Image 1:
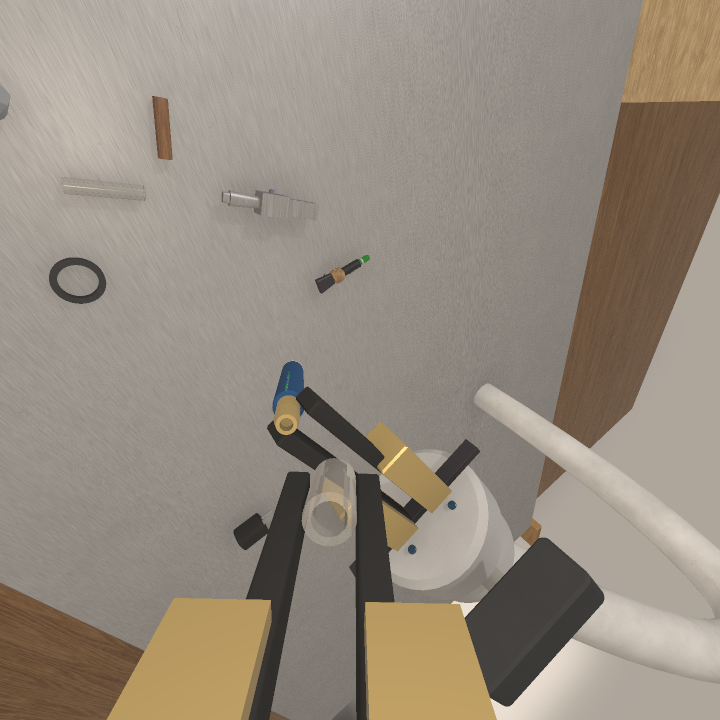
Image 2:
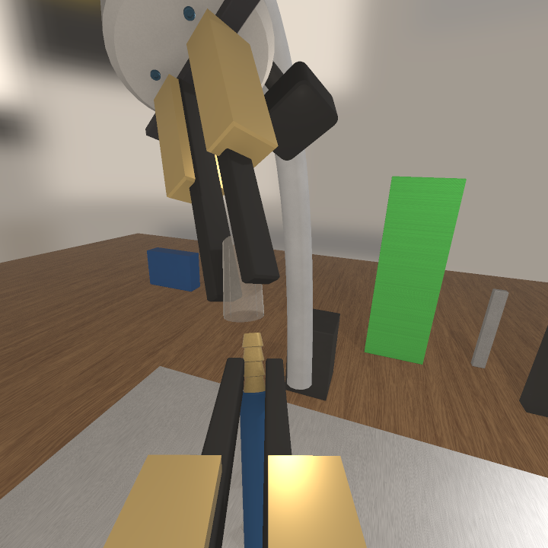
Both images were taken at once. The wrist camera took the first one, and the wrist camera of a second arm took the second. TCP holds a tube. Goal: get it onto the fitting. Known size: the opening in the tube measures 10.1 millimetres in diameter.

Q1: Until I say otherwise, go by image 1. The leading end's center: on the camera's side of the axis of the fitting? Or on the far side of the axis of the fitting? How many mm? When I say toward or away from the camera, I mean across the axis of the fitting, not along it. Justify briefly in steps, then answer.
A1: Image 1: leading end at (334, 478), fitting at (286, 424)
Image 2: leading end at (244, 316), fitting at (252, 333)
Let g be the gap along the axis, d the offset away from image 1's camera, and s the offset to the right in image 1
s ≈ 15.7 mm
In image 1 it looks 17.6 mm out along the axis: 0.31 g + 0.94 d - 0.18 s = 17.6
In image 2 it looks 6.3 mm out along the axis: 1.0 g + 0.05 d + 0.04 s = 6.3
Solving: g = 4.7 mm, d = 20.2 mm
=> Far side, 20.2 mm

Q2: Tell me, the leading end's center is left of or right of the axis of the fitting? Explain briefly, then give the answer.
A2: Leading end at (334, 478), fitting at (286, 424)
Gap along the axis ≈ 4.7 mm
Pushed straight on, it lands at (333, 473)
Its miss has a component of 43.6 px right
Scale that way ≈ 2.79 px/mm
Offset = 43.6 / 2.79 = 15.6 mm
=> Right

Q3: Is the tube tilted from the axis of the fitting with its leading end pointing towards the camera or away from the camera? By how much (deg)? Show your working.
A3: If it were straight, the tube would be seen about 26° from end-on
It's seen about 20° from end-on
Its rear end leans 26 - 20 = 6° towards the camera, so its leading end points away from the camera
=> Away, 6 degrees
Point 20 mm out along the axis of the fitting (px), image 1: (284, 444)
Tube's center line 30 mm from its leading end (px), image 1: (329, 516)
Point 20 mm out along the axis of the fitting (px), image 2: (250, 290)
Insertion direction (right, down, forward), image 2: [0.07, 0.96, -0.26]
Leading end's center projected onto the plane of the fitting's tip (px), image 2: (244, 329)

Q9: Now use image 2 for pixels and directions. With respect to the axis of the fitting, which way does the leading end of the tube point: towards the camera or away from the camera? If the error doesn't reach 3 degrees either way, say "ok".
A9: Towards

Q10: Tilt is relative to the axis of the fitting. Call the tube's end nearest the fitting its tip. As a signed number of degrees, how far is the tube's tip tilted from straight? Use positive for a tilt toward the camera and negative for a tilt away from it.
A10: +10°
